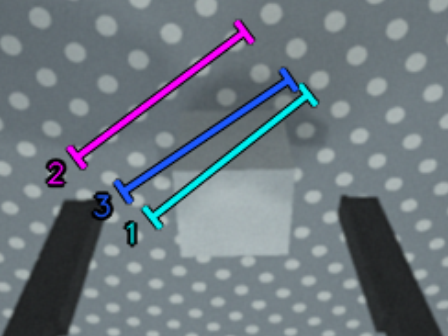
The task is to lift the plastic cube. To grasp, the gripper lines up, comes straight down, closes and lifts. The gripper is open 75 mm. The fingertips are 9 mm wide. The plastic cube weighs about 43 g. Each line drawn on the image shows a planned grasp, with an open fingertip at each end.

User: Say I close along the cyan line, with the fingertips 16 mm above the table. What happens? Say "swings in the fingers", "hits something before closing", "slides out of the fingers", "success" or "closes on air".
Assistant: slides out of the fingers
